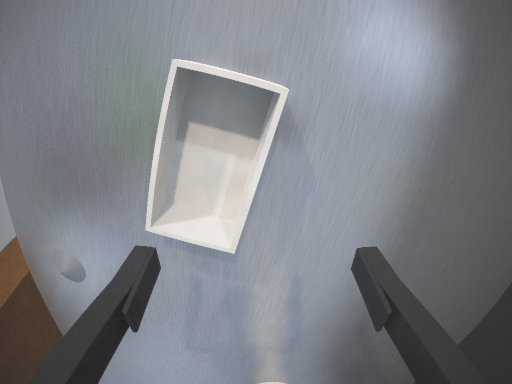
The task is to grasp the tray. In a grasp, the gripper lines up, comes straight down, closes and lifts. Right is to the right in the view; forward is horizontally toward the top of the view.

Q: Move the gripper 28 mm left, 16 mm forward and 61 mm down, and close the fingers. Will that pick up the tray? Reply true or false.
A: false
